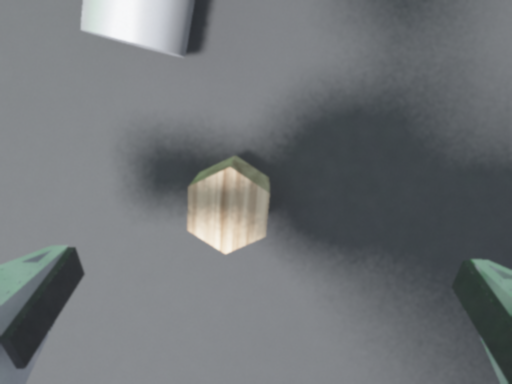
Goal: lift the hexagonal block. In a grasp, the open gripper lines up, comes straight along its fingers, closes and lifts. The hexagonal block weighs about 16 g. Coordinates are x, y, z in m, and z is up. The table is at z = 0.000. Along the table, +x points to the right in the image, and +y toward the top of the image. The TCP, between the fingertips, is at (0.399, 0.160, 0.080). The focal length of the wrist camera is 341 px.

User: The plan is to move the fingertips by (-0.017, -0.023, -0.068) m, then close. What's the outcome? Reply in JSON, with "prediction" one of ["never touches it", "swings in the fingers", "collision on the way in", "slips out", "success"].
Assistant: {"prediction": "slips out"}
